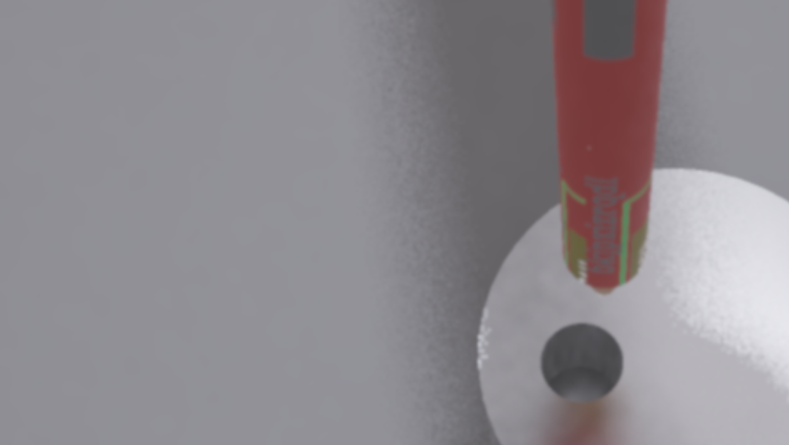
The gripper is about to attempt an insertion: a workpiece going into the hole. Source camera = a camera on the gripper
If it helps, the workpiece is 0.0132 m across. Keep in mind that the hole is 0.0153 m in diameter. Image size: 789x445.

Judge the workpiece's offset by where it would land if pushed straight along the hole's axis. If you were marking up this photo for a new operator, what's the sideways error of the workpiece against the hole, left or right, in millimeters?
Right, 3 mm
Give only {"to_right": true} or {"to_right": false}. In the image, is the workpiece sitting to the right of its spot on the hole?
{"to_right": true}
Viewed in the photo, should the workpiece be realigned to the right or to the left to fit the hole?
Left
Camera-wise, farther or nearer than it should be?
Farther
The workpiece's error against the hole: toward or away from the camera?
Away
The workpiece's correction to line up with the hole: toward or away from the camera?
Toward
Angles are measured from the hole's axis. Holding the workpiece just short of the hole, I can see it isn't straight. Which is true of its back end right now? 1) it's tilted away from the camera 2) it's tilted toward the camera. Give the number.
1
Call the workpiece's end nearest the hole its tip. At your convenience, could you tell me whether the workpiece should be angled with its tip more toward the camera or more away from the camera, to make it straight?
Away
